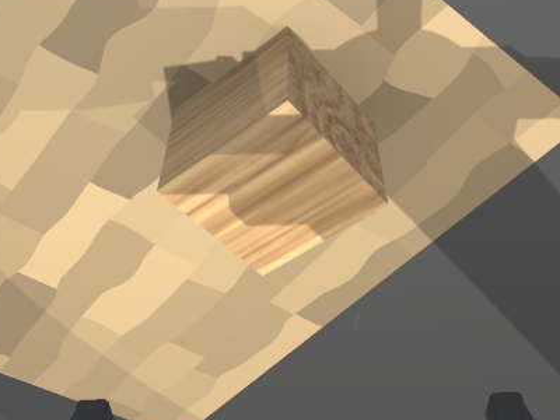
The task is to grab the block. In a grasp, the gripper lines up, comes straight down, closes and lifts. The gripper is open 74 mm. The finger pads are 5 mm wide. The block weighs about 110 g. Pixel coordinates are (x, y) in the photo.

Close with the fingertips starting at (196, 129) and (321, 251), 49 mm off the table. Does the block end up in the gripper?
Yes
